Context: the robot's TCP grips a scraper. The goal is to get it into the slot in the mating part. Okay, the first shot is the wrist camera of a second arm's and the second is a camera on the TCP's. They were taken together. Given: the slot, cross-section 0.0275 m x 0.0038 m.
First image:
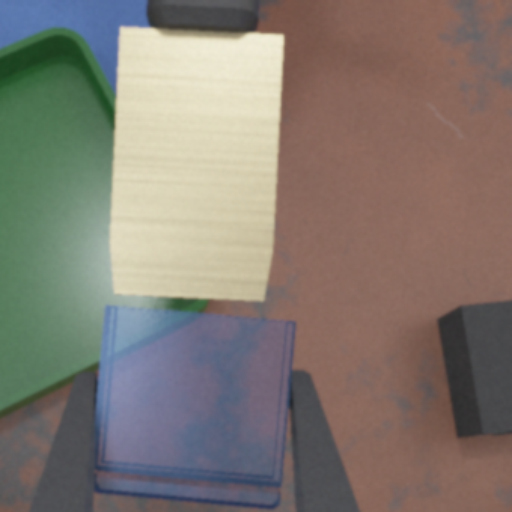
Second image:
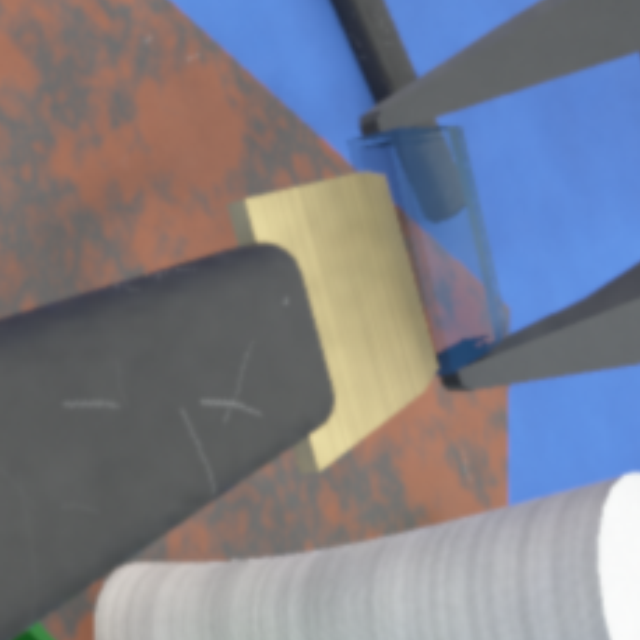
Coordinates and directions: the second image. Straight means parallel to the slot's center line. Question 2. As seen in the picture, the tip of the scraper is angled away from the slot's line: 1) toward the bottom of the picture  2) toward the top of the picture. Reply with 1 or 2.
2
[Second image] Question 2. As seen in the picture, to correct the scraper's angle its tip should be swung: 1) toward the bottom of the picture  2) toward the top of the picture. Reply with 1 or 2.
1
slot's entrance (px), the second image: x=398, y=254
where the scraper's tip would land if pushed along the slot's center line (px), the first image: x=187, y=312
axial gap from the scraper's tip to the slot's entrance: 2.4 mm
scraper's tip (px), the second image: x=407, y=272
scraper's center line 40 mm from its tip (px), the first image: x=201, y=44
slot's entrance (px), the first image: x=201, y=314
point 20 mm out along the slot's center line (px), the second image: x=341, y=272
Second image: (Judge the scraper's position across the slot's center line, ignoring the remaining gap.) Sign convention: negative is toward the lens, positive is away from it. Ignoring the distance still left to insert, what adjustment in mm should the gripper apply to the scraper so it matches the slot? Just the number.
1.1
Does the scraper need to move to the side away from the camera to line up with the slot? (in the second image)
Yes
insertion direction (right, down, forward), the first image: [-0.09, 1.00, 0.01]
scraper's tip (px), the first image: x=189, y=297
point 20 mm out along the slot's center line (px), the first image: x=212, y=189
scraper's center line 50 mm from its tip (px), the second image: x=235, y=354
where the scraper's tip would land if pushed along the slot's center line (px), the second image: x=413, y=269
